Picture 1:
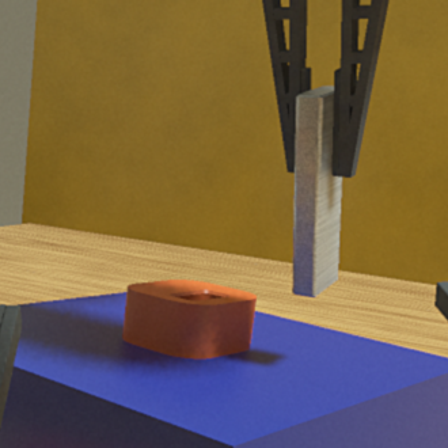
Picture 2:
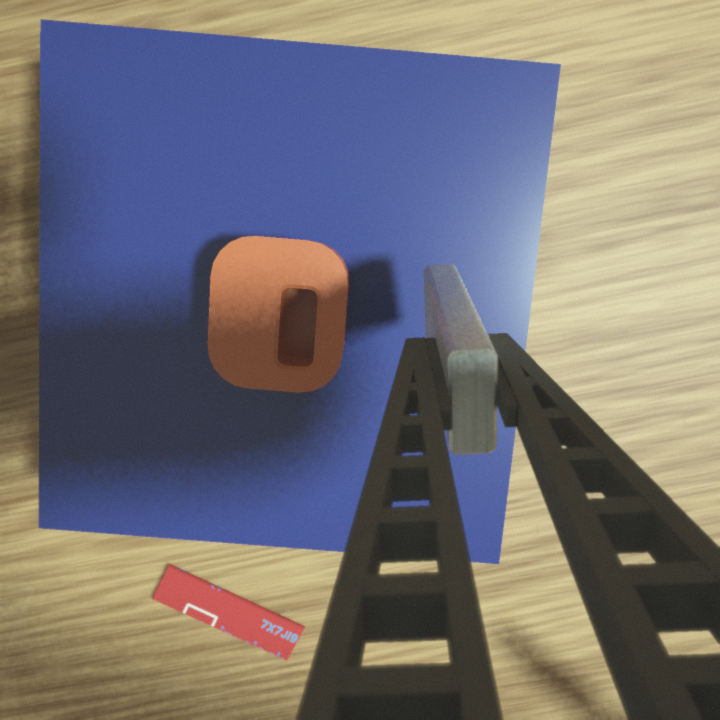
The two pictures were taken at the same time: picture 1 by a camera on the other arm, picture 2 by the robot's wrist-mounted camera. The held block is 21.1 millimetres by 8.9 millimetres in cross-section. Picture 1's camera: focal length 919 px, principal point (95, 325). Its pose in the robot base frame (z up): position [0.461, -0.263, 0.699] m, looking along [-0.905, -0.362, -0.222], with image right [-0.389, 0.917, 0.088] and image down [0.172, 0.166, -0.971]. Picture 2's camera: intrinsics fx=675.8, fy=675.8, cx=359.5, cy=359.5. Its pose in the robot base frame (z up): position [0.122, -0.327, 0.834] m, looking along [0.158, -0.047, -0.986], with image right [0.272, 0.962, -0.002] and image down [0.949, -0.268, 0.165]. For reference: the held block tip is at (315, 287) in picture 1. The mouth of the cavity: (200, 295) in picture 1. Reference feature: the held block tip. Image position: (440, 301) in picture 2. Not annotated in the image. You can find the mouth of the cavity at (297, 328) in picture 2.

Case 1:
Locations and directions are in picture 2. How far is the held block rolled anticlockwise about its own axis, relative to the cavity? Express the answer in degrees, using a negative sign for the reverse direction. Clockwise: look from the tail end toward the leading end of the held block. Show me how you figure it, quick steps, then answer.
Across its leading end, its midline runs from (426, 302) to (454, 300)
Matched to the cavity, that would run from (426, 300) to (454, 302)
So it's rolled about 8° anticlockwise
Answer: 8
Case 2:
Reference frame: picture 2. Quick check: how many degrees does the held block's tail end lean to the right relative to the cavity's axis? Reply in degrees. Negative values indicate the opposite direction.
-1
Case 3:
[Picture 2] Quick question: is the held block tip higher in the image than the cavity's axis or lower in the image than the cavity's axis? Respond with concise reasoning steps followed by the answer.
Leading end at (440, 301), cavity at (297, 328)
Gap along the axis ≈ 9.6 mm
Pushed straight in, it lands at (436, 298)
Its miss has a component of 29.3 px toward the top of the picture
Scale that way ≈ 3.45 px/mm
Offset = 29.3 / 3.45 = 8.5 mm
Answer: higher
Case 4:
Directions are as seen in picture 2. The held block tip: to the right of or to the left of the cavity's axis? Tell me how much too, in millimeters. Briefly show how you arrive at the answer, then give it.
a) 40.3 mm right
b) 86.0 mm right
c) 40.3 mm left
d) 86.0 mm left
Leading end at (440, 301), cavity at (297, 328)
Gap along the axis ≈ 9.6 mm
Pushed straight in, it lands at (436, 298)
Its miss has a component of 139.6 px to the right
Scale that way ≈ 3.46 px/mm
Offset = 139.6 / 3.46 = 40.3 mm
Answer: a
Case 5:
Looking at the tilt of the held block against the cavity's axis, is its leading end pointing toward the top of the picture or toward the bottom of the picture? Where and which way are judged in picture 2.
up
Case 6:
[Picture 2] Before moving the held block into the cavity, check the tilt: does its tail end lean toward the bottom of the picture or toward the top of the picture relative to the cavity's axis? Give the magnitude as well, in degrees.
down, 12°
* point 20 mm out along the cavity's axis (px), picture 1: (206, 241)
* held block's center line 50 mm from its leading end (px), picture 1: (319, 142)
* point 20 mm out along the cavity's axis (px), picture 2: (289, 337)
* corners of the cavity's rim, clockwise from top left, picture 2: (281, 287), (318, 290), (312, 368), (276, 365)
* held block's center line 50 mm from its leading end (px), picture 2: (462, 370)
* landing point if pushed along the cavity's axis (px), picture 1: (311, 314)
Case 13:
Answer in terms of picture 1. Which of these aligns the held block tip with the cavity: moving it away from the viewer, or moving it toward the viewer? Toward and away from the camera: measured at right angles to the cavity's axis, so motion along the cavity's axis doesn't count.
away
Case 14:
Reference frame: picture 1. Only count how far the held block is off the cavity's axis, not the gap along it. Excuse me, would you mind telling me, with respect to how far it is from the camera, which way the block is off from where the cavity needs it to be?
Too near the camera
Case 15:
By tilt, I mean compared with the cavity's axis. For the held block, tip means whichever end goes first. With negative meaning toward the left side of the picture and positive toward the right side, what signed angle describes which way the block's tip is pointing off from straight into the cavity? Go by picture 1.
+6°
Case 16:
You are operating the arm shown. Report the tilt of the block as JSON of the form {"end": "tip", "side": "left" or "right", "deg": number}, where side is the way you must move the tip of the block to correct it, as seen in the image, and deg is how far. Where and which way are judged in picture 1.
{"end": "tip", "side": "left", "deg": 6}
